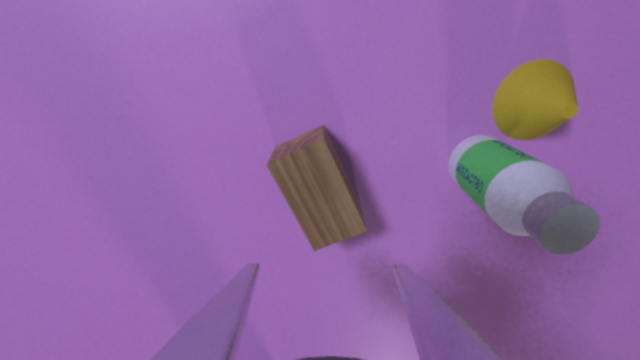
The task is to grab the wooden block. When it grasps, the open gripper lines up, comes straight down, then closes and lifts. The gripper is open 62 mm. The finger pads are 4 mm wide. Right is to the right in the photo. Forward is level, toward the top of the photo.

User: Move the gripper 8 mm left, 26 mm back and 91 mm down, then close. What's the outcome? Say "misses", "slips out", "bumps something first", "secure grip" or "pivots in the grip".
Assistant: bumps something first

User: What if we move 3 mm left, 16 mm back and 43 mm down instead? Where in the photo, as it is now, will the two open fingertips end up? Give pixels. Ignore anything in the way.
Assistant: (269, 245) and (371, 246)

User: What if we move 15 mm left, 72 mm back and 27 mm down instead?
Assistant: (250, 335) and (350, 336)

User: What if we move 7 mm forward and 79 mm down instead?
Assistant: (279, 185) and (370, 186)

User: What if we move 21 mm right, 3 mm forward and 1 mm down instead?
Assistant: (305, 259) and (438, 260)

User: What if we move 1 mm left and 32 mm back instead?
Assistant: (262, 319) and (386, 320)

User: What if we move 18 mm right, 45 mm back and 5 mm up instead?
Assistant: (300, 346) and (424, 348)

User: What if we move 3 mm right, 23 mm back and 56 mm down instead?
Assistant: (281, 241) and (376, 242)

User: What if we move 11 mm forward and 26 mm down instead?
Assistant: (267, 219) and (385, 220)
